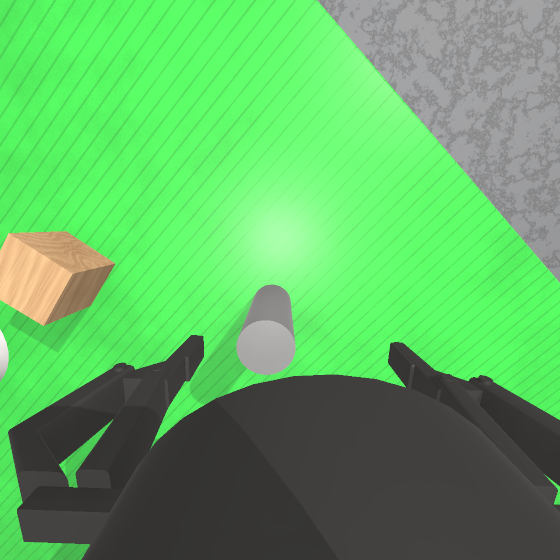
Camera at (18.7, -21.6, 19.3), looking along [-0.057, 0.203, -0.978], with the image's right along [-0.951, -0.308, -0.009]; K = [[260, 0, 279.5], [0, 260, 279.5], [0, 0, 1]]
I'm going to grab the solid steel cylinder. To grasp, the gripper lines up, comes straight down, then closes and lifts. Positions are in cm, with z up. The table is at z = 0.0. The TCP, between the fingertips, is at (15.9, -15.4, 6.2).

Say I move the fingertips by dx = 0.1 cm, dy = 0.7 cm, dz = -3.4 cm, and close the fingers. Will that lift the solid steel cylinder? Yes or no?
No
